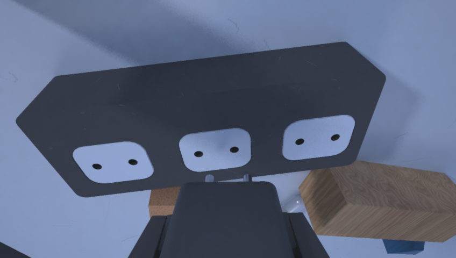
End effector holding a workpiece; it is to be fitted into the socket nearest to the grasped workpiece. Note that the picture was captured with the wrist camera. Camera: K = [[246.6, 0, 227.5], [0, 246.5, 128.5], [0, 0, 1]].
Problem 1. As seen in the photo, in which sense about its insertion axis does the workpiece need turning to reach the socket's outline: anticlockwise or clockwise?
anticlockwise
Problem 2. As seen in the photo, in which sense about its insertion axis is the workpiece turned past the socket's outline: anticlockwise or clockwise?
clockwise
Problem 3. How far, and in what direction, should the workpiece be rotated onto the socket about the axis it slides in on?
4 degrees counterclockwise
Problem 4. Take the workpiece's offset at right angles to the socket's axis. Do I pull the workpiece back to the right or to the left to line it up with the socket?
left
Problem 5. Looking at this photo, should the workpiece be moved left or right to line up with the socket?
It should be moved left.
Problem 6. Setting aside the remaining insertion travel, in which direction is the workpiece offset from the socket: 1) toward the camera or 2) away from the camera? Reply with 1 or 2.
2
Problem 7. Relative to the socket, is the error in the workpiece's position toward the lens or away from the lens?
Away from the lens
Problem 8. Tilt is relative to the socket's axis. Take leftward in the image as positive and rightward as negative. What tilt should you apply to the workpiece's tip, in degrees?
5°
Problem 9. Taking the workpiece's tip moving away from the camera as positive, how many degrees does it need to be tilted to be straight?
-16°
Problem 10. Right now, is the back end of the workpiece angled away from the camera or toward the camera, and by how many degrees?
Toward the camera, 16 degrees
